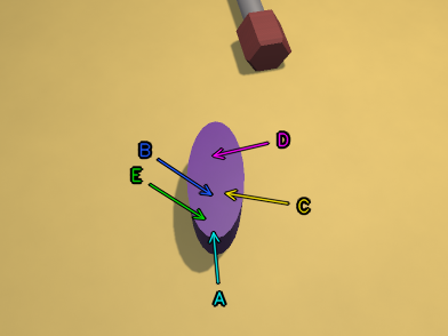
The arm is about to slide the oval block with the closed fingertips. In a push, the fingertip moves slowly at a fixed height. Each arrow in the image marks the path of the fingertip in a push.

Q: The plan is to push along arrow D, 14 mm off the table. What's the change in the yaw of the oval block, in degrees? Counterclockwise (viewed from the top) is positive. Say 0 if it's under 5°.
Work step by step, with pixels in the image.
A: The push goes from [267, 143] to [213, 155].
In the image, it goes mostly left.
The center of mass is at [215, 187].
The push's line passes above the center of mass.
Pushing left, above the center of mass, turns it counterclockwise.
Answer: 25
